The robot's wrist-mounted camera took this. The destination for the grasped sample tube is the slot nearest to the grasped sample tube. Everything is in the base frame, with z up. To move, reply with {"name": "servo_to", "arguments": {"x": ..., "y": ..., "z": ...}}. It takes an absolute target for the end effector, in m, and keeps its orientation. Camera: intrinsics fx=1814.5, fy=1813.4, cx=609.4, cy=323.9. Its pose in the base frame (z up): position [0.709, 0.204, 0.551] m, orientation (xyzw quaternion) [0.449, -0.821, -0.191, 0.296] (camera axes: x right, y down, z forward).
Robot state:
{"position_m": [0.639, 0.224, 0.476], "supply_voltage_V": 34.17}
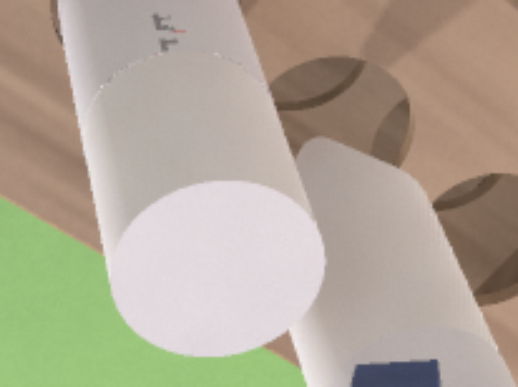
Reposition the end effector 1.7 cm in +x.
{"name": "servo_to", "arguments": {"x": 0.656, "y": 0.224, "z": 0.476}}
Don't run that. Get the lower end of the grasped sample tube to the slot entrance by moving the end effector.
{"name": "servo_to", "arguments": {"x": 0.638, "y": 0.223, "z": 0.472}}
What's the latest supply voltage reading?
34.17 V
